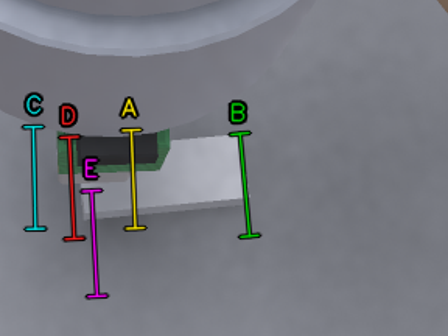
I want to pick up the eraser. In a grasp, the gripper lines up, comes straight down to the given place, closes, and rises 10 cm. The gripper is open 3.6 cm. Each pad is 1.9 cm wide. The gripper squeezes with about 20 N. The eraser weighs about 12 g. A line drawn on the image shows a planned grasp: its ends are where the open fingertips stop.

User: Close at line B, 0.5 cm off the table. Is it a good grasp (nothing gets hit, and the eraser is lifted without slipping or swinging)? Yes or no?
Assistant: Yes
